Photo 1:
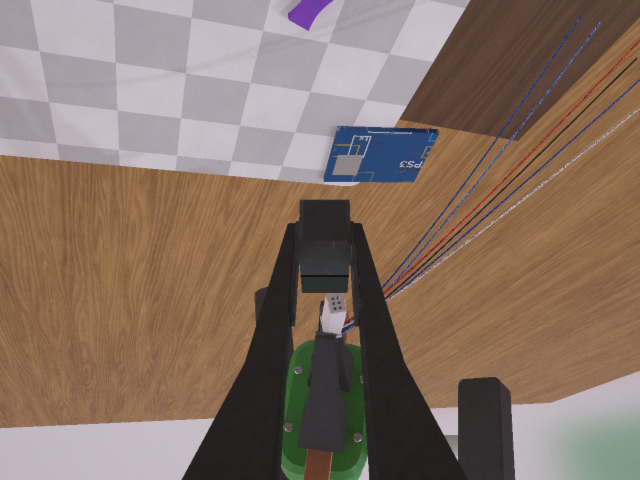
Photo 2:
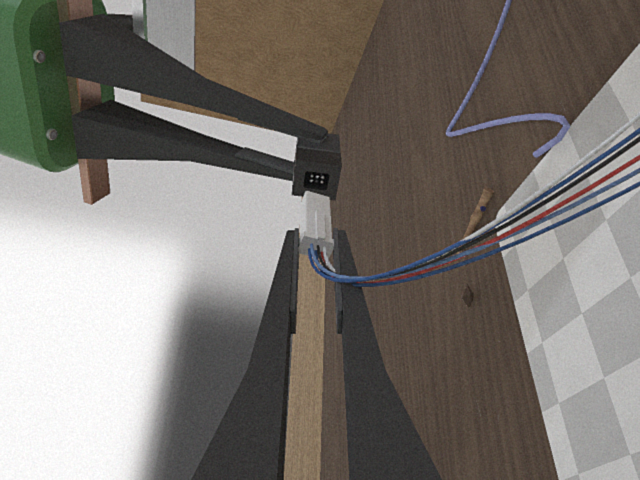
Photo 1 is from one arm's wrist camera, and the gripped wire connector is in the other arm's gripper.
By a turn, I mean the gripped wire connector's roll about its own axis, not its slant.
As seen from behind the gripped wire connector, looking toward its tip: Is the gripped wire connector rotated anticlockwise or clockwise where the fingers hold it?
Clockwise
